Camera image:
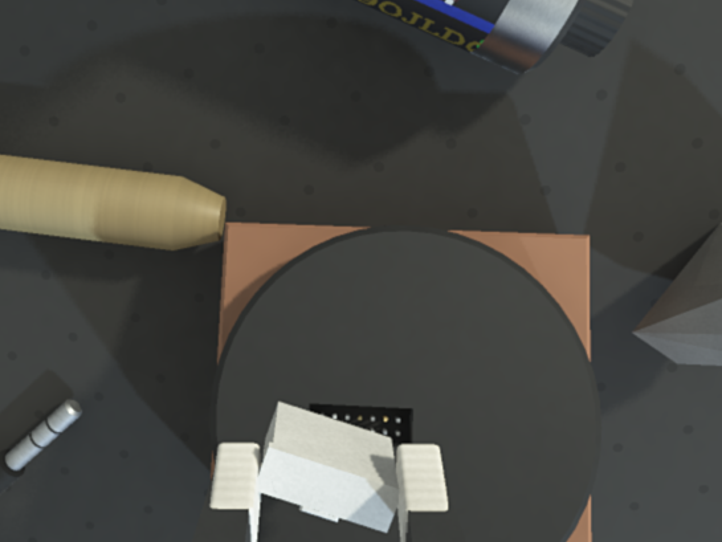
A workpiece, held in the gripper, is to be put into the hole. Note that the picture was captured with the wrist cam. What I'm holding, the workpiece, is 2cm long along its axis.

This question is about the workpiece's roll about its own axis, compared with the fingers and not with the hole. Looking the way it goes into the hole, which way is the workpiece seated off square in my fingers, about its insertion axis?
Clockwise
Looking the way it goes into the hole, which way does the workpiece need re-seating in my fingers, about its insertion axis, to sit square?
Counterclockwise
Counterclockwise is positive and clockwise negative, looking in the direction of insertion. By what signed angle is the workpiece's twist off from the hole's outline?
-17°
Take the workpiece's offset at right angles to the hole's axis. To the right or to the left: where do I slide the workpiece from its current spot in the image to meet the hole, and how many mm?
To the right, 7.0 mm
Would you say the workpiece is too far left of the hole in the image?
Yes
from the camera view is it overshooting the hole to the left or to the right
to the left
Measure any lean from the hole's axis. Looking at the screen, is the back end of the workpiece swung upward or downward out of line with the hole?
downward
